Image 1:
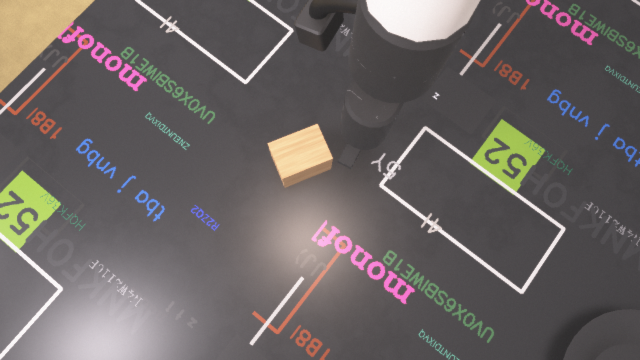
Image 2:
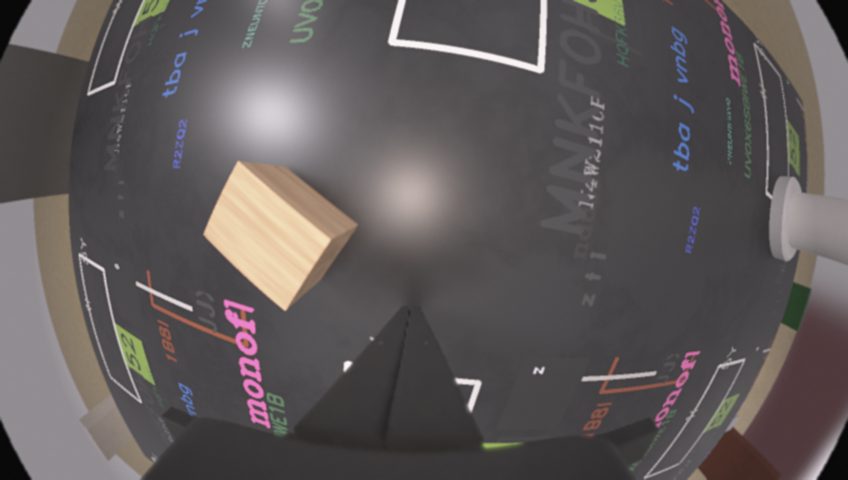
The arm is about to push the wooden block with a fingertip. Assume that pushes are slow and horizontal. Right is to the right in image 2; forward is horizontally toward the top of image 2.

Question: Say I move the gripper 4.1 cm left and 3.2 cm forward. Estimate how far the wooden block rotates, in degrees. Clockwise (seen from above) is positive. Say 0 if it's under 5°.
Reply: 0

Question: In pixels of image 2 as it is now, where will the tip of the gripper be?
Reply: [324, 250]

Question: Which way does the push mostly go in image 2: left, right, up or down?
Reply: left

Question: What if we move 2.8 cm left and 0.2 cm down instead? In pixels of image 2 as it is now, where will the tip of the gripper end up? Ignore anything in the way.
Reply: [356, 312]

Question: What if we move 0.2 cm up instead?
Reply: [411, 317]

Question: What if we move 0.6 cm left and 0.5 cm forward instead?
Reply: [399, 306]
